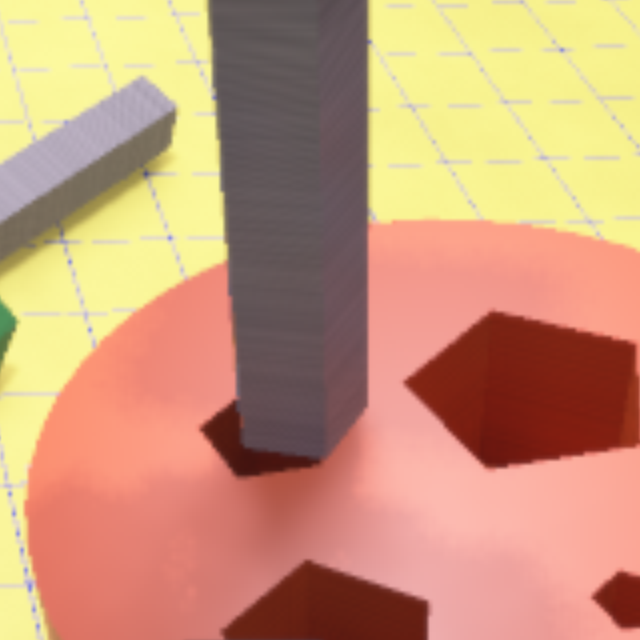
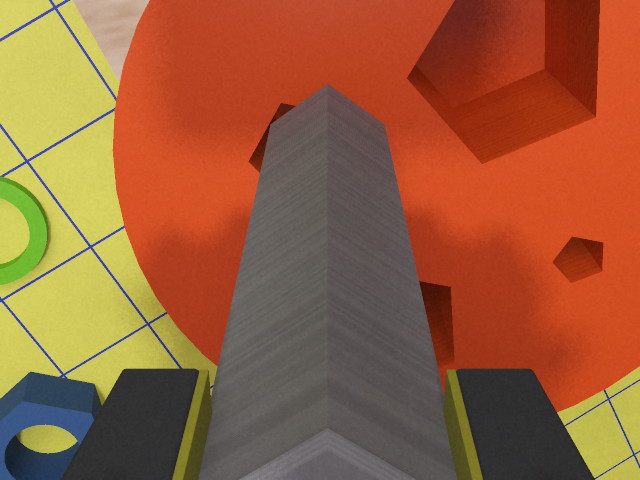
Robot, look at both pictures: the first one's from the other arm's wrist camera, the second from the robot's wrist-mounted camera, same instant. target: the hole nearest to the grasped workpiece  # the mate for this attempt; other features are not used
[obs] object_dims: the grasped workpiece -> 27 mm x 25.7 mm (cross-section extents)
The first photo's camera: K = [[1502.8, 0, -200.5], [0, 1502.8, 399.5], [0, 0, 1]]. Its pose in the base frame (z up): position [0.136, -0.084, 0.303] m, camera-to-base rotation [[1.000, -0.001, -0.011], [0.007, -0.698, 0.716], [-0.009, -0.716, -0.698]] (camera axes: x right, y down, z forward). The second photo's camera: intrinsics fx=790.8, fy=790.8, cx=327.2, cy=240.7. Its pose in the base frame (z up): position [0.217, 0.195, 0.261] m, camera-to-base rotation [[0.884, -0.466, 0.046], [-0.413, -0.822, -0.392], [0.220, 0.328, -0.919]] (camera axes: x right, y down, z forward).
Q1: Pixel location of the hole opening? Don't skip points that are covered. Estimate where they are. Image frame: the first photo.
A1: x=267, y=431
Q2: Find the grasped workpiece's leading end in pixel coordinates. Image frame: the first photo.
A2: x=296, y=417
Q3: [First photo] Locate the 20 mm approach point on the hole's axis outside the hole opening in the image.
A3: x=263, y=364
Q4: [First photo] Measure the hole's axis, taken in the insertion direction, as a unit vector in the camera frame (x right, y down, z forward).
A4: [0.25, 0.69, 0.67]
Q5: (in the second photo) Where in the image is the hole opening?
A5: x=306, y=155
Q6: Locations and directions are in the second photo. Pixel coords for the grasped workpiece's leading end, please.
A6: x=327, y=140
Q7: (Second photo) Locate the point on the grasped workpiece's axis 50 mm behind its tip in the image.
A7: x=327, y=226
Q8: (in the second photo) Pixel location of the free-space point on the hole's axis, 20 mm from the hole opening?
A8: x=304, y=185
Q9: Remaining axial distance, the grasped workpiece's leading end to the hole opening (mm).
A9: 1 mm
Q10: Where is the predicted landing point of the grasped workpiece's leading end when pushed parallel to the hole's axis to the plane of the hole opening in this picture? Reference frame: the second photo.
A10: x=327, y=139
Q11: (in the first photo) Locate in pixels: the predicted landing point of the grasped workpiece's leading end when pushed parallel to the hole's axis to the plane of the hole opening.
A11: x=296, y=420
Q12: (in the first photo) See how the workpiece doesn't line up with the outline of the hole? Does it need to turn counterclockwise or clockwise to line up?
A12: counterclockwise
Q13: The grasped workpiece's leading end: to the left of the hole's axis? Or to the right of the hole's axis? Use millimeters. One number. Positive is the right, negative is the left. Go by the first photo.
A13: 6
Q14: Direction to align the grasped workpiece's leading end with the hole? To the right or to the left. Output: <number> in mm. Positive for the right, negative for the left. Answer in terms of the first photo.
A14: -6
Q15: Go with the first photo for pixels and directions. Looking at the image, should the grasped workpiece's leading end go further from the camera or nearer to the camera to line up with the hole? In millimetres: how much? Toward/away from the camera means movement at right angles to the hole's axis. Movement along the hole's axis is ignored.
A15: nearer, 3 mm
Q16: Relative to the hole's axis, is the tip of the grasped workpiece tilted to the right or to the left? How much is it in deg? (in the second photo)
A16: 0°
